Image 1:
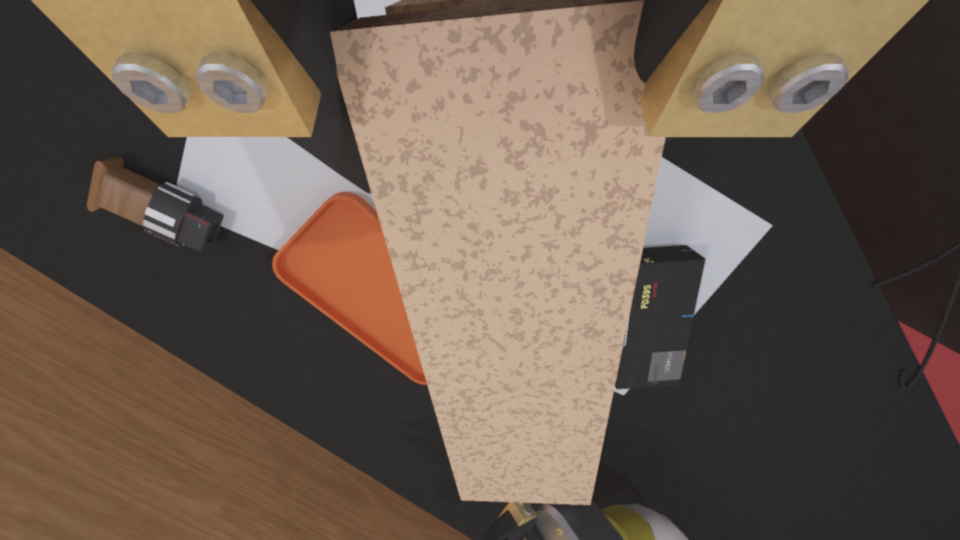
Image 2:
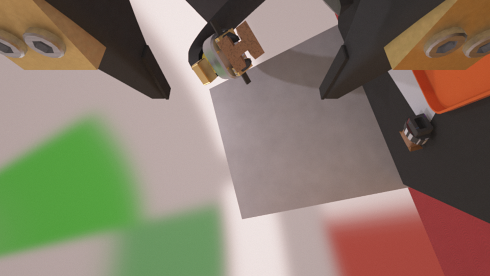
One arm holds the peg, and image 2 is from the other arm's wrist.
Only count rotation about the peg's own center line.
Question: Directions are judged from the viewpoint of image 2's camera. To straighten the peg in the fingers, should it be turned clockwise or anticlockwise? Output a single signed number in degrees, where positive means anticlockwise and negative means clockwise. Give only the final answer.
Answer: -4
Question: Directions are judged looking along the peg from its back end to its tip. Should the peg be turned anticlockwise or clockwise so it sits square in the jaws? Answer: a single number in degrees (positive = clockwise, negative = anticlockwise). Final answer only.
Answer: -4
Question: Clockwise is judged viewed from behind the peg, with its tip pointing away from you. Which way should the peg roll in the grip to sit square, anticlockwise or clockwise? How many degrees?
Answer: 4 deg anticlockwise
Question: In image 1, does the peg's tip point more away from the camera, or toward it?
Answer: away
